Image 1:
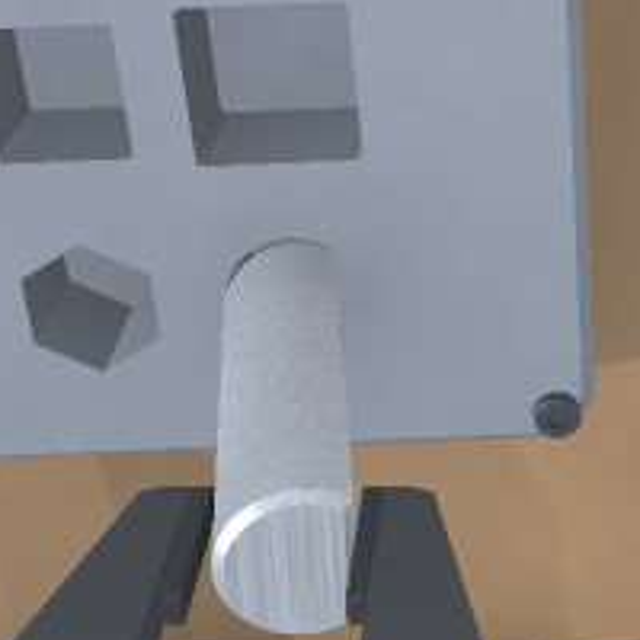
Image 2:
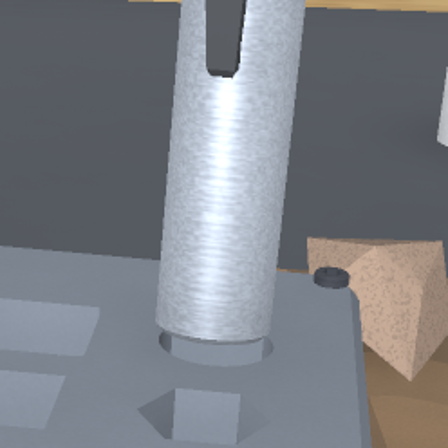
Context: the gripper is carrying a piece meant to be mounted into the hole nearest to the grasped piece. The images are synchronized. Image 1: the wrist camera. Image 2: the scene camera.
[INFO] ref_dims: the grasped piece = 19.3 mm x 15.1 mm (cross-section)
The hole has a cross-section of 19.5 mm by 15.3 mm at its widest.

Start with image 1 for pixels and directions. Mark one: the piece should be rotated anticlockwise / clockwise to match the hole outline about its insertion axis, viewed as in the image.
anticlockwise
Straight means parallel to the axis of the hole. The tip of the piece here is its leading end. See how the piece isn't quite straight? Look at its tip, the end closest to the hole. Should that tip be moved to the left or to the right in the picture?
Right
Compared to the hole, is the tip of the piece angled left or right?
Left.
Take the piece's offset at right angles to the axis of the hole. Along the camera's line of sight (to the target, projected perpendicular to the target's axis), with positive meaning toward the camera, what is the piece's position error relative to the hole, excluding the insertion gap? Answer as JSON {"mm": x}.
{"mm": 1}
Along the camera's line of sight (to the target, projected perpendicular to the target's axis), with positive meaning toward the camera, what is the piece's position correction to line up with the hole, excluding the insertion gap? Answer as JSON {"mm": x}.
{"mm": -1}
